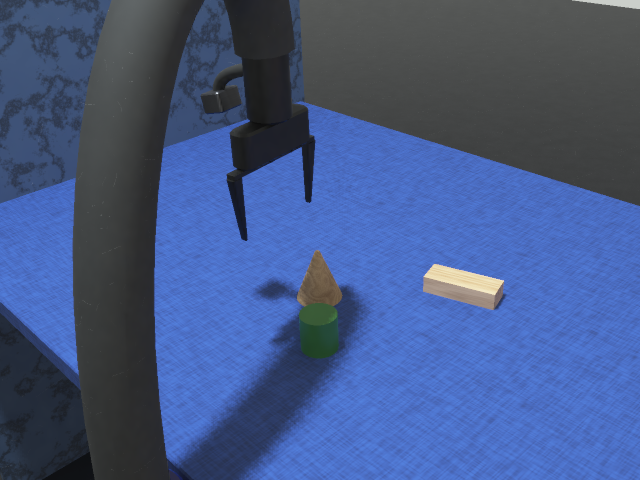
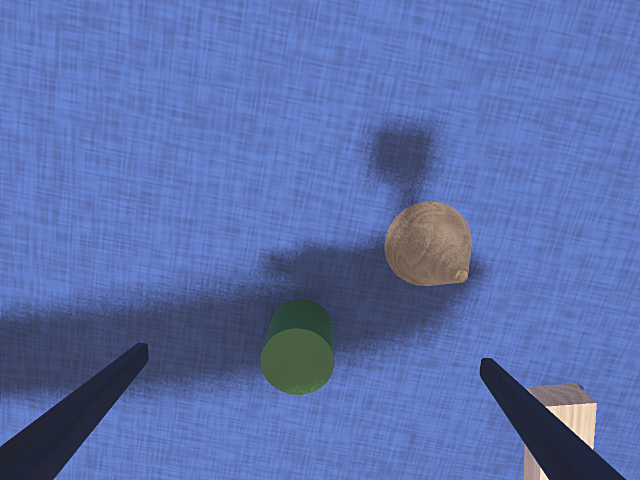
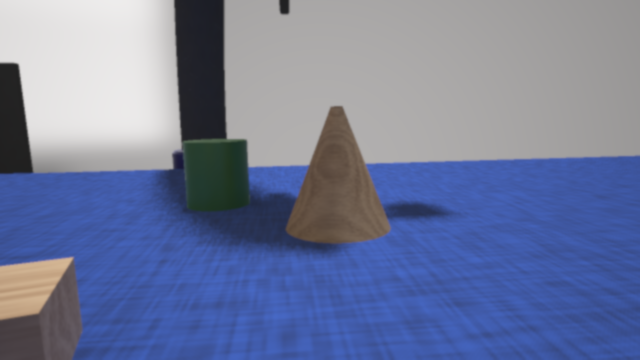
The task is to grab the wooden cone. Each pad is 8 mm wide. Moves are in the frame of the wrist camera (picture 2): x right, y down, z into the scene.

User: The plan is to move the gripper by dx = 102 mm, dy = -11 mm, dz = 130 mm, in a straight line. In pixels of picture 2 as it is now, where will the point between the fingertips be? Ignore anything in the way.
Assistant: [472, 283]

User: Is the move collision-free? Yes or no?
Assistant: Yes
